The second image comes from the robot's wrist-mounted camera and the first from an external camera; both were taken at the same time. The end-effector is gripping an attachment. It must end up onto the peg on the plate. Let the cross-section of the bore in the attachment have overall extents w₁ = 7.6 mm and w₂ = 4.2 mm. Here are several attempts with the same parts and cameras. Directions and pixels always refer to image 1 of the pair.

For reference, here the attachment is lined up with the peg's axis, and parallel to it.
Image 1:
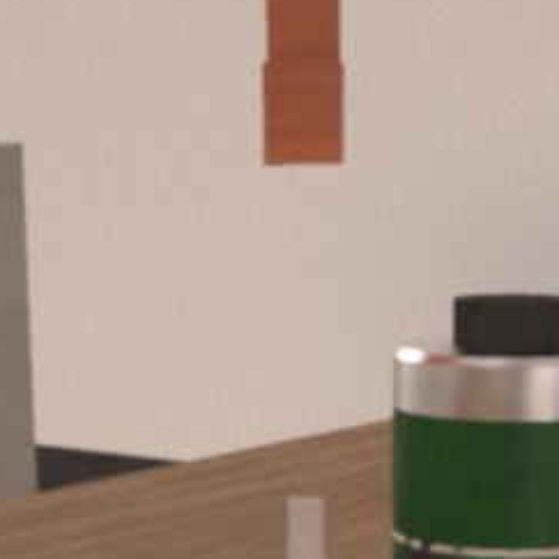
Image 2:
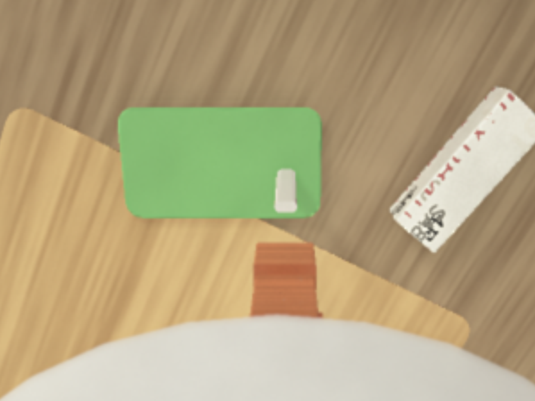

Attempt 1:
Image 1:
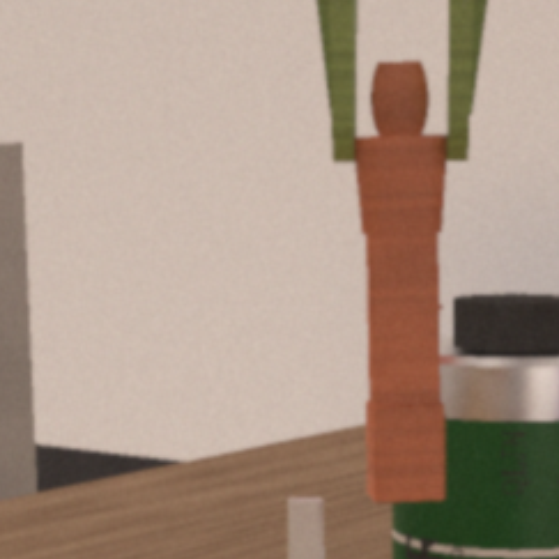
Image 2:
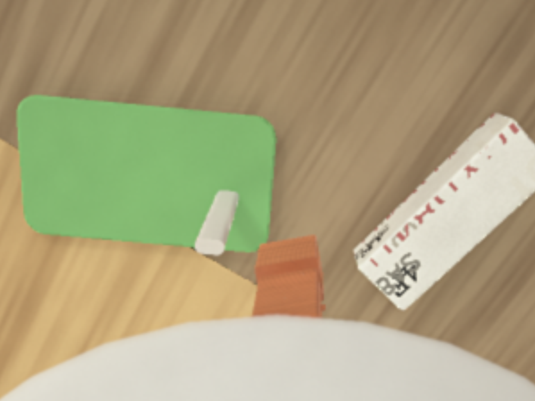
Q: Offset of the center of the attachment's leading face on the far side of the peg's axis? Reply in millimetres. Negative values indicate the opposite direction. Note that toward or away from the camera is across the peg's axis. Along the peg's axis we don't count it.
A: -3.7

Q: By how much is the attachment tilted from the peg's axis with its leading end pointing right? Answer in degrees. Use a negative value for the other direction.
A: 1.4

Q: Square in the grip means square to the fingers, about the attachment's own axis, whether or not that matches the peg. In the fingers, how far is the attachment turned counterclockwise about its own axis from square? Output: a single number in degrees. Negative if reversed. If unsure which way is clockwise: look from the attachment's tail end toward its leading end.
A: 10.8

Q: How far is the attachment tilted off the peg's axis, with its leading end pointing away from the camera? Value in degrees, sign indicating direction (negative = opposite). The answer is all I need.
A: 0.7

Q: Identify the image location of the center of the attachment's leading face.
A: (406, 496)

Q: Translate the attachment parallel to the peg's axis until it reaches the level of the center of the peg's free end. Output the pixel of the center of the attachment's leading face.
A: (405, 502)

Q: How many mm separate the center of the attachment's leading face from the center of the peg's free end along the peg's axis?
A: 1.2 mm

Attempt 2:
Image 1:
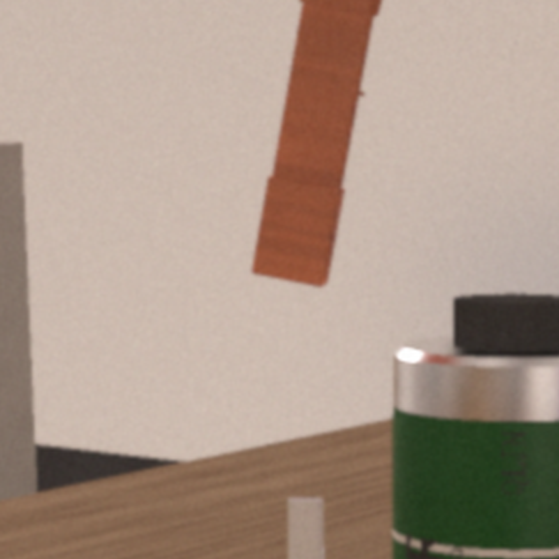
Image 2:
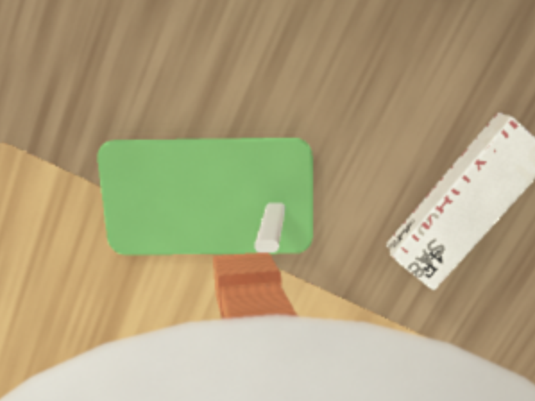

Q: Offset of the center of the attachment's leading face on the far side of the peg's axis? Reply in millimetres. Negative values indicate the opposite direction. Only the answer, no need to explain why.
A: 3.7

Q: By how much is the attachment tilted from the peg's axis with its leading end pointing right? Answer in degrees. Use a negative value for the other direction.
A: -10.9

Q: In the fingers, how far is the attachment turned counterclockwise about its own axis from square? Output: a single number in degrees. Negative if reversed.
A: 2.4

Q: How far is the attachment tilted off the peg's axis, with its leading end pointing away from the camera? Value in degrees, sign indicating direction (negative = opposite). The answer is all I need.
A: 1.0

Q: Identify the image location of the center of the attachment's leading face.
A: (289, 278)

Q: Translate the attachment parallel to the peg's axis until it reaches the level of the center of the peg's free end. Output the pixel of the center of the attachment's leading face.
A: (291, 496)

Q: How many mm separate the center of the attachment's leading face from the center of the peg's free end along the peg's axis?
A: 41.7 mm

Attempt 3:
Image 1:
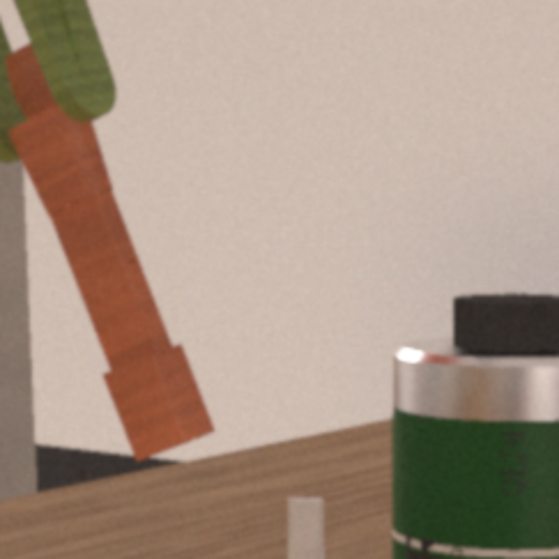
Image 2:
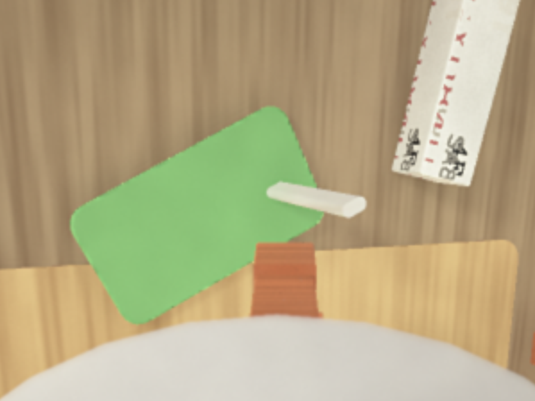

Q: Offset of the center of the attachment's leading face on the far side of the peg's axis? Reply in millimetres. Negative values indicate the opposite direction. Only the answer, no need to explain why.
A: 4.4

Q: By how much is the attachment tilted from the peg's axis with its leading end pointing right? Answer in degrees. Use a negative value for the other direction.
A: 20.5

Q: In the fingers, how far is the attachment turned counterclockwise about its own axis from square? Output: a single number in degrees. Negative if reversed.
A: 0.0

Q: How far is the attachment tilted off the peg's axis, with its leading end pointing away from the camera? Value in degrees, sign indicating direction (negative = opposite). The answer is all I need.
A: -7.4

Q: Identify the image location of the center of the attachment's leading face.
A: (176, 446)

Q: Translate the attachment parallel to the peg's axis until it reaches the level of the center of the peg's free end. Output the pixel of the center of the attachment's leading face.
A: (177, 496)

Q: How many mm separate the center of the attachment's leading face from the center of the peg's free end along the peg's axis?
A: 9.9 mm

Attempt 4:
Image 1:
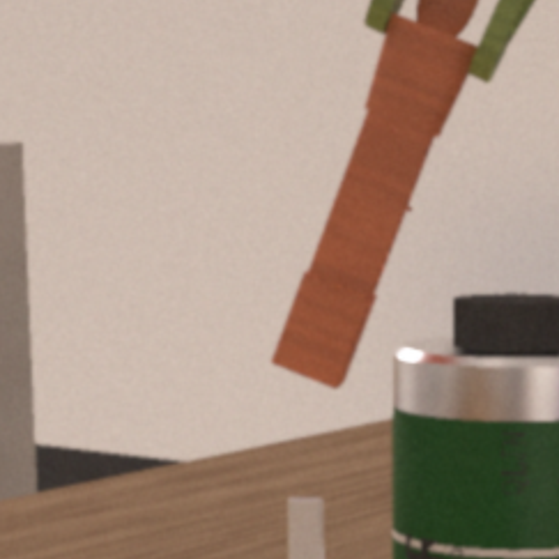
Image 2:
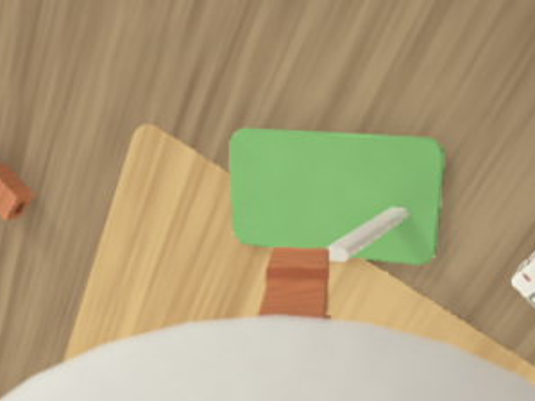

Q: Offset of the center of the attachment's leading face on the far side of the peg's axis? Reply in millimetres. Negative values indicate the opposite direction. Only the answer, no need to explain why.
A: 2.3

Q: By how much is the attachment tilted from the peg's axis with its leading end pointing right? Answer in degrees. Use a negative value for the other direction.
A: -20.8

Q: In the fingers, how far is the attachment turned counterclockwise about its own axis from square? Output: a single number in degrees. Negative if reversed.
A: -0.2

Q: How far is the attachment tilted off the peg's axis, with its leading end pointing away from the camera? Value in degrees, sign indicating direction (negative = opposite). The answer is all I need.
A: 3.1

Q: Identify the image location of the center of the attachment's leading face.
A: (307, 373)

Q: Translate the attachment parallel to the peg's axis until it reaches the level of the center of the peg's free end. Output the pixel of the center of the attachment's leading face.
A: (308, 497)

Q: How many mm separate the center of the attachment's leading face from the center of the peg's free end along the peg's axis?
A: 24.0 mm

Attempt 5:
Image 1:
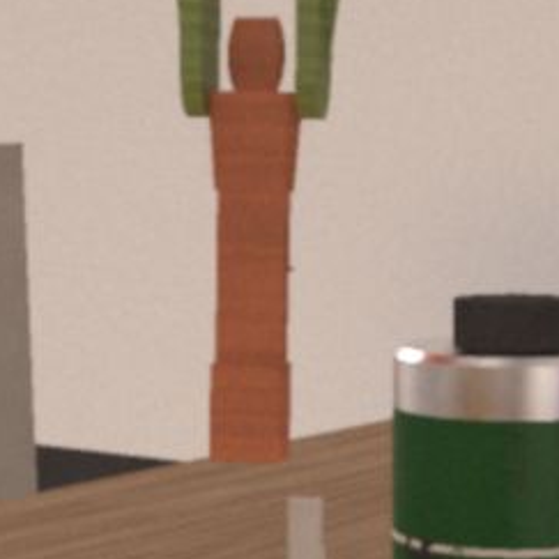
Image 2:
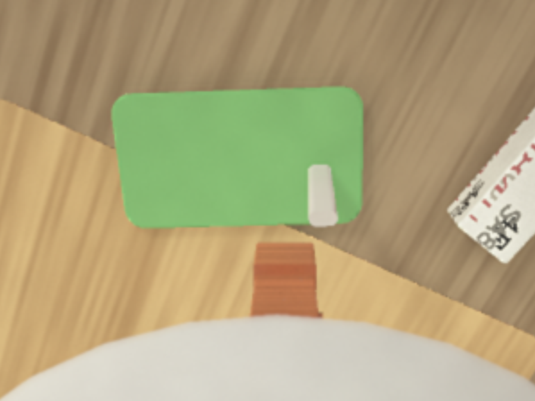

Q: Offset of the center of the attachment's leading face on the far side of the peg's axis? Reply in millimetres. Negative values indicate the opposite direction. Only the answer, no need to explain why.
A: -6.4

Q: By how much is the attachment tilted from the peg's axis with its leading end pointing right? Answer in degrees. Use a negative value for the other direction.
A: -1.6

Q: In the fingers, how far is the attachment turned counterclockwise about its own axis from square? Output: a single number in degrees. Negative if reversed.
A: 0.0

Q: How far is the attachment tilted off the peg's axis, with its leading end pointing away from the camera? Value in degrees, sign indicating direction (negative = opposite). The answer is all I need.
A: -1.3

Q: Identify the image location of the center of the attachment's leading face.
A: (249, 459)

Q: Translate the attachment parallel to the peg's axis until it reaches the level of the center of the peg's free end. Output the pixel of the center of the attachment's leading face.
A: (250, 506)

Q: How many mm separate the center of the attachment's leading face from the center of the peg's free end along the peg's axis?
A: 9.0 mm
